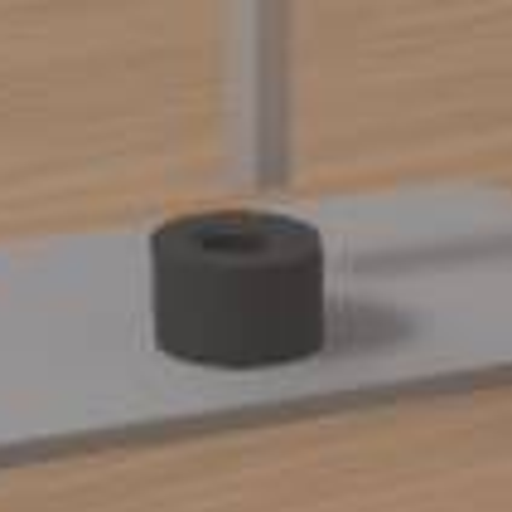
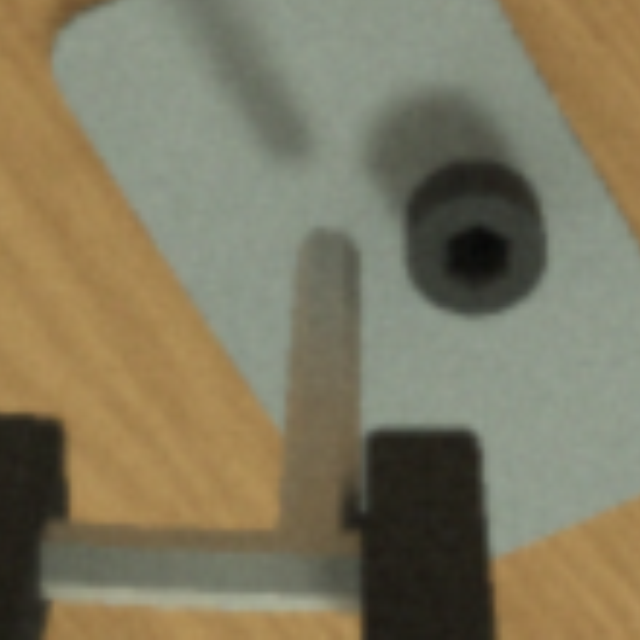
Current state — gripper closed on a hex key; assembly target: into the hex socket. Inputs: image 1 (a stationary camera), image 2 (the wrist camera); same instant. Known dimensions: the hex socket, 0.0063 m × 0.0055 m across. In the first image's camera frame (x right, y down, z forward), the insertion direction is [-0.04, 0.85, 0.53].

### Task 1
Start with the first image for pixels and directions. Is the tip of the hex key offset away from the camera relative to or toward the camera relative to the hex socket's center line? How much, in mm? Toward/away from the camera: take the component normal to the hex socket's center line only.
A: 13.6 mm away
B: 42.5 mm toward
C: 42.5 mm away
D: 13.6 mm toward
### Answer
A
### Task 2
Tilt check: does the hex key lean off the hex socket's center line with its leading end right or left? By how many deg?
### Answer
Left, 1°
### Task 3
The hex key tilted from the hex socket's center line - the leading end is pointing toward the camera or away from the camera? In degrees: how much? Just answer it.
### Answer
Away, 1°
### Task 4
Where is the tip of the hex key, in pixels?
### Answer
[259, 179]
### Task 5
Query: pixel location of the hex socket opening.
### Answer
[236, 237]
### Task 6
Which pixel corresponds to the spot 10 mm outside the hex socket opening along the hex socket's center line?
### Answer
[232, 109]
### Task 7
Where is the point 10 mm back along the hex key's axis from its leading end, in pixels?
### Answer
[258, 55]
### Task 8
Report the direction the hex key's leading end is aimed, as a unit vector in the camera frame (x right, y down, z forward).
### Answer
[-0.07, 0.84, 0.54]
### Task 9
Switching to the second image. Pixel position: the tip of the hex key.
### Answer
[328, 250]
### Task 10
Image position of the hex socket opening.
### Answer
[476, 256]
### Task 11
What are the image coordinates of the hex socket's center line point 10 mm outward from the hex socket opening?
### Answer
[480, 306]
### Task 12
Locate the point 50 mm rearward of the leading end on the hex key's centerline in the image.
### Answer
[318, 546]
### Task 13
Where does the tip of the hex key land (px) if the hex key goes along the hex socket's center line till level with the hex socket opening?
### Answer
[328, 249]
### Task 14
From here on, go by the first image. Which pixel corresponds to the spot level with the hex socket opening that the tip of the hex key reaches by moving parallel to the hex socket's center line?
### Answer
[259, 182]
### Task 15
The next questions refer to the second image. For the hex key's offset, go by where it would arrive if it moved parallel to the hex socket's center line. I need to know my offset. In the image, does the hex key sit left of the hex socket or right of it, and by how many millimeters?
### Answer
Left of it, 13.7 mm
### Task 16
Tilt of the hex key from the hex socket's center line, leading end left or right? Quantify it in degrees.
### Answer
Left, 1°
